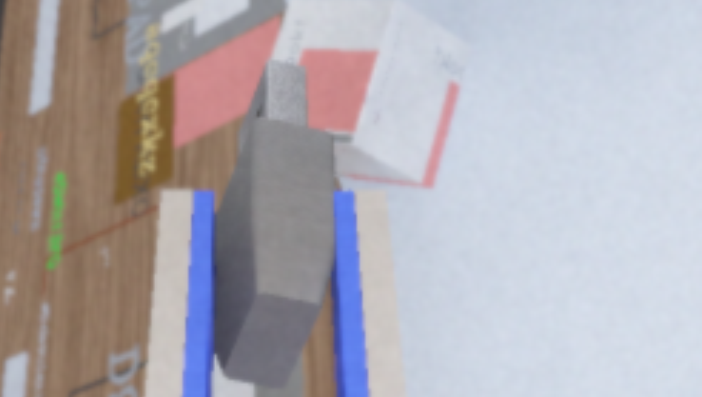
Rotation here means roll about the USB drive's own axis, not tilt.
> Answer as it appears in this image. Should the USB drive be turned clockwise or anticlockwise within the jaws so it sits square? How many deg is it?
anticlockwise, 17°
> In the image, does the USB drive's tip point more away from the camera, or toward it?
away
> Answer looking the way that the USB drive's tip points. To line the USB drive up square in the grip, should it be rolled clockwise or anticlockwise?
anticlockwise
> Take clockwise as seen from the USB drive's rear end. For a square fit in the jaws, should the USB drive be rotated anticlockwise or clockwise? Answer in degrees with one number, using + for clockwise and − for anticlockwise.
-17
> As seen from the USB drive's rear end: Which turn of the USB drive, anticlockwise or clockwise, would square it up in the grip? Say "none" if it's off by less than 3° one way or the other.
anticlockwise
